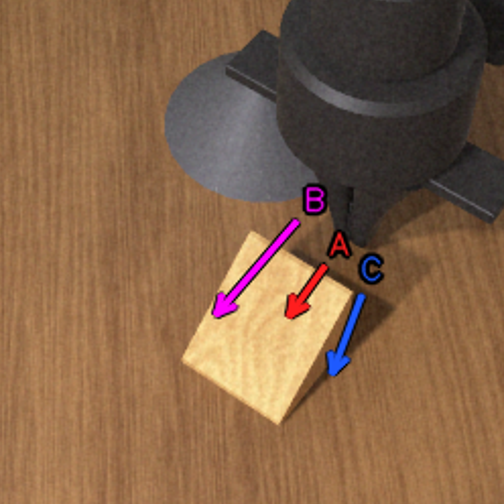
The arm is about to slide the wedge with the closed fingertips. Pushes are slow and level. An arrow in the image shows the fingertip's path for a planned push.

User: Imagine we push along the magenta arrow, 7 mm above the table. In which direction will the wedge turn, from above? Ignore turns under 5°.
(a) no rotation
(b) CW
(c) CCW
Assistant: c
